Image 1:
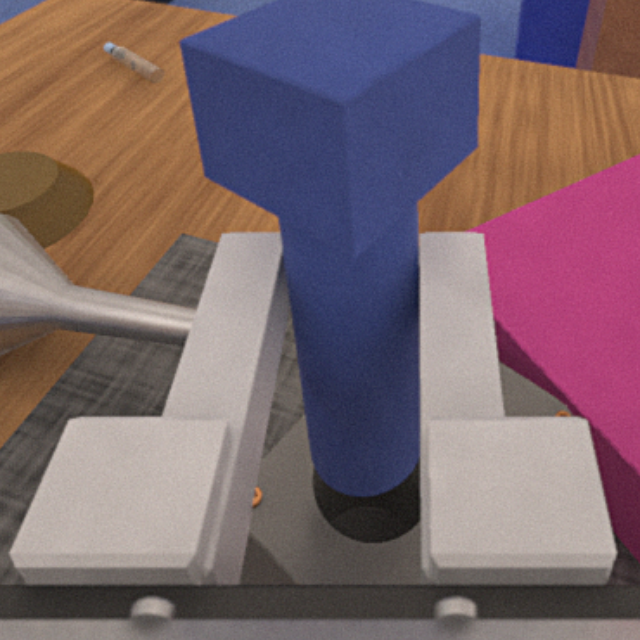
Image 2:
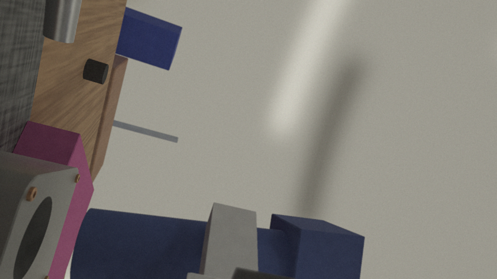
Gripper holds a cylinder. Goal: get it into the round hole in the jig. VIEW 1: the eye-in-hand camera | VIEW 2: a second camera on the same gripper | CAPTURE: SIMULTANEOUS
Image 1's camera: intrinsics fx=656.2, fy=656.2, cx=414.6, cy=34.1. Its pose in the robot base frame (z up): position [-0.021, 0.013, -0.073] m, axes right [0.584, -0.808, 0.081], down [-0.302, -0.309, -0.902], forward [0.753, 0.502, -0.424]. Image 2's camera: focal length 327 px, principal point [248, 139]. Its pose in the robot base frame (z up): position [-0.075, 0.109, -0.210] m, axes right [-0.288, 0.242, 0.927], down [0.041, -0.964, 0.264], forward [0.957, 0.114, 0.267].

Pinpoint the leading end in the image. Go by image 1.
[367, 436]

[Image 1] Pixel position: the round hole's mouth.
[374, 474]

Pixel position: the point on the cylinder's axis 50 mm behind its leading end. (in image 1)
[354, 275]

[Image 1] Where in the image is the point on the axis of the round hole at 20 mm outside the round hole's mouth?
[378, 421]

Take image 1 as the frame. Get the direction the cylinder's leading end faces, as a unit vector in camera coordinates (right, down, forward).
[0.02, 0.91, 0.41]

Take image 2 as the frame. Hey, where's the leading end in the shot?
[82, 244]

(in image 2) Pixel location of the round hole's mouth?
[34, 237]

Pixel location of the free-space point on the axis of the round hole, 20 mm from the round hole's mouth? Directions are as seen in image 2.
[92, 247]

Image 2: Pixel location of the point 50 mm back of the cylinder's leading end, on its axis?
[214, 256]

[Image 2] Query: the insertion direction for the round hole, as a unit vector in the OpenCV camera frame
[-0.93, -0.26, -0.27]

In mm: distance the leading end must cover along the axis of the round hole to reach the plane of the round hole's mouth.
16.6 mm

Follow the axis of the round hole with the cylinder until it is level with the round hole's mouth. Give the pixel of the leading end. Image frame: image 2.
[33, 236]

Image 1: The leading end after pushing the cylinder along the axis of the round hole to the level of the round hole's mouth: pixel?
[363, 480]

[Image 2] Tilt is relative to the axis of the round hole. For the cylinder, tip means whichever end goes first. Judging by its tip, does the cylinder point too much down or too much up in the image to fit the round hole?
down

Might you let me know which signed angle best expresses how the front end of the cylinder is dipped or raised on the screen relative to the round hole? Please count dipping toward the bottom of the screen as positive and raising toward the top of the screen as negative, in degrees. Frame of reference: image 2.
+4°

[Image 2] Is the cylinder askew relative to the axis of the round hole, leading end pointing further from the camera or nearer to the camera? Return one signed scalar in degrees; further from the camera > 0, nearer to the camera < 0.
4

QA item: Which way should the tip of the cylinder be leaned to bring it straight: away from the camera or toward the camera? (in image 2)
The tip should be leaned 4° toward the camera.

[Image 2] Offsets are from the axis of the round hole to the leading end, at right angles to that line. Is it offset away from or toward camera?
Toward

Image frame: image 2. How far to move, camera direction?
2.9 mm away from the camera.

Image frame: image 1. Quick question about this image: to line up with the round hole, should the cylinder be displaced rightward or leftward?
It should be displaced rightward.

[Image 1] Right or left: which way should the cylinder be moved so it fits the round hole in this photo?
right
